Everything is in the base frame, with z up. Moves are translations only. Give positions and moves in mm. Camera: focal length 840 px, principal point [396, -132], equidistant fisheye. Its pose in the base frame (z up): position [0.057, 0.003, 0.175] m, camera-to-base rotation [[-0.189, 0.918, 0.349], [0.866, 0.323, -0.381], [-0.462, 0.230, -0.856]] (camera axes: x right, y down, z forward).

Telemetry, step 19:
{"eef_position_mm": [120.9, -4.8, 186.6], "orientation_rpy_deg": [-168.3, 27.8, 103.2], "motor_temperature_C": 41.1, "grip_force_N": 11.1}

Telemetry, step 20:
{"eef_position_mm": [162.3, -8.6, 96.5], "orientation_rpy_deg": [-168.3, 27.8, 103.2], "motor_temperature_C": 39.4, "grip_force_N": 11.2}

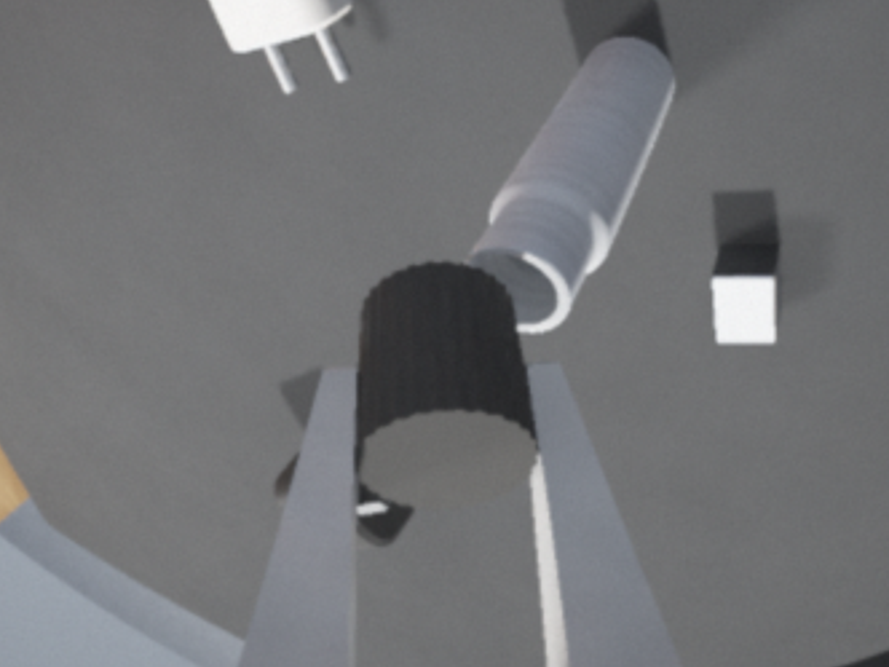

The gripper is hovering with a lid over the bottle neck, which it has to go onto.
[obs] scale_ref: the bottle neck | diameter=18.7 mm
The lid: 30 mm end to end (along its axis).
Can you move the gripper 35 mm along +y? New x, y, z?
[162.3, 26.4, 96.5]
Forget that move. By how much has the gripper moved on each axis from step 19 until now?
[41.4, -3.8, -90.1]
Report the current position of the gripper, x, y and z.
[162.3, -8.6, 96.5]
